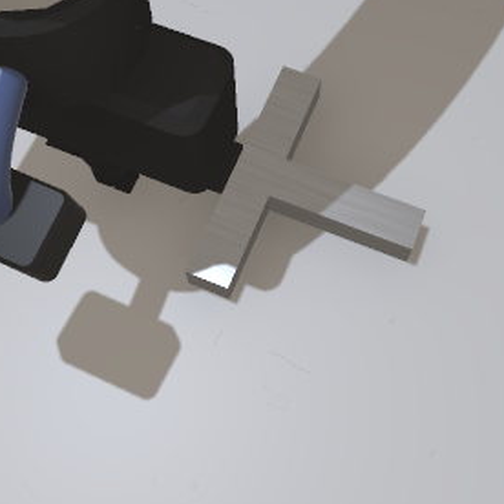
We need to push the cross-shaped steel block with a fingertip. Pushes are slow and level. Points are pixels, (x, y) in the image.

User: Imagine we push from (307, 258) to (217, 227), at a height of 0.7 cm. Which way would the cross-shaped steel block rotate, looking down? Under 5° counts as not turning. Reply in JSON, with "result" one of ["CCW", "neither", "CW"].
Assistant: {"result": "CW"}
